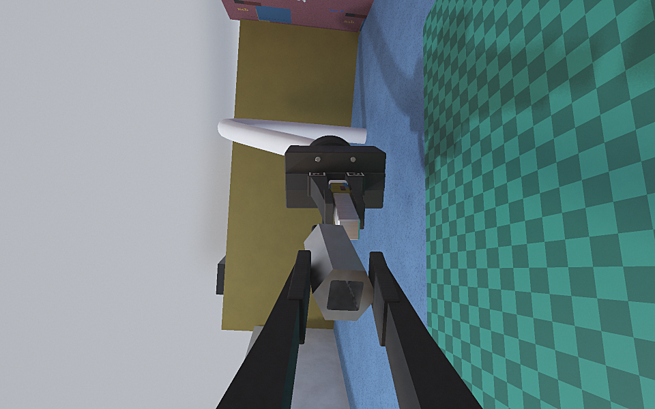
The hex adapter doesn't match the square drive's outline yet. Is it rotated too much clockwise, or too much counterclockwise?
It's rotated too much clockwise.

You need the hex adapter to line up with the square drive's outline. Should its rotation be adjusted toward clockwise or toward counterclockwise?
It should be adjusted toward counterclockwise.

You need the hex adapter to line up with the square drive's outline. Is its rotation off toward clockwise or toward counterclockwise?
It's off toward clockwise.

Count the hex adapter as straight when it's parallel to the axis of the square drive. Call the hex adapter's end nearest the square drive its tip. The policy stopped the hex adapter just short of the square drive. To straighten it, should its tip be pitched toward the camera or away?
Its tip should be pitched away from the camera.

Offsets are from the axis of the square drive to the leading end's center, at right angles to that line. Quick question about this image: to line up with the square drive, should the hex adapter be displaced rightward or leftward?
It should be displaced rightward.

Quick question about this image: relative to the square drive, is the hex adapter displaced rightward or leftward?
It's displaced leftward.

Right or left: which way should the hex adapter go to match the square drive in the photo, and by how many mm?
Right, 13 mm

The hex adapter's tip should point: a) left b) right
b

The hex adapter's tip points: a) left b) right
a
